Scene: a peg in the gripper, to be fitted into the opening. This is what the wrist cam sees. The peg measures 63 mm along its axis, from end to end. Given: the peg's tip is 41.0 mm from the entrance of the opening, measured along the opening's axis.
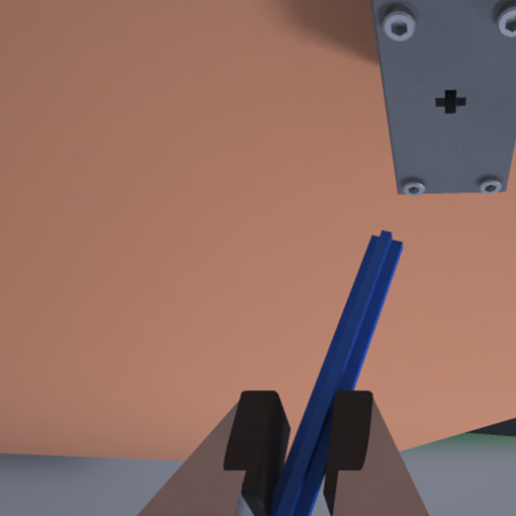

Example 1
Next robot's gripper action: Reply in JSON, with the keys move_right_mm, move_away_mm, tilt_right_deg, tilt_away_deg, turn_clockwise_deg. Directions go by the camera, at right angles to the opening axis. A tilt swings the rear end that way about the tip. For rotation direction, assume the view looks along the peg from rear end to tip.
{"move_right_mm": 14.7, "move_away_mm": 3.6, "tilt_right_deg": 15, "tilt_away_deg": 9, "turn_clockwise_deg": -2}
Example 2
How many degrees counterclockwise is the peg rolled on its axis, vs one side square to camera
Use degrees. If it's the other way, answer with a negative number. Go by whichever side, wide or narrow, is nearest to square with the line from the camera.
+15
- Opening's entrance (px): (450, 101)
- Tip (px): (387, 241)
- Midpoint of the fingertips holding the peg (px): (312, 410)
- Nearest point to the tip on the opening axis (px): (453, 249)
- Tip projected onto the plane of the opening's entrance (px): (390, 90)
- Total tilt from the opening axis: 17°
